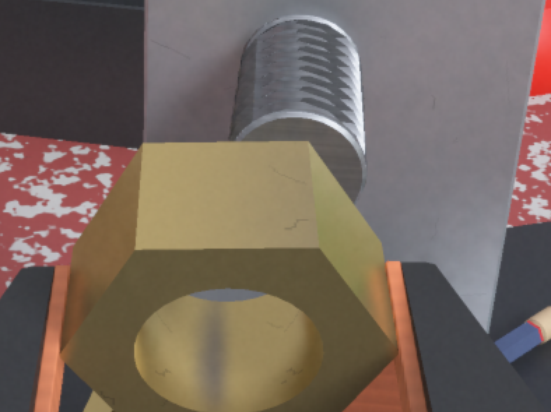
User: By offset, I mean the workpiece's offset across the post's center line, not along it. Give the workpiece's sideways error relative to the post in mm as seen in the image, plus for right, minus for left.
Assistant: -8.0 mm

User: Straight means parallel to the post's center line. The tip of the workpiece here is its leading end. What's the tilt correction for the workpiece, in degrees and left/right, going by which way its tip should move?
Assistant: 5.7° right

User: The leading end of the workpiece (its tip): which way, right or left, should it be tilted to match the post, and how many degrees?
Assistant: Right, 5.7°

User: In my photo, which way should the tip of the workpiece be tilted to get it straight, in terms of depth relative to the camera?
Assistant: Away from the camera

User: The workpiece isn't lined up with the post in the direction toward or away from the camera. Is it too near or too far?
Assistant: Too near

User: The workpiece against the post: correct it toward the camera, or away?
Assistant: away

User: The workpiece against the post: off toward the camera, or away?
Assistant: toward the camera
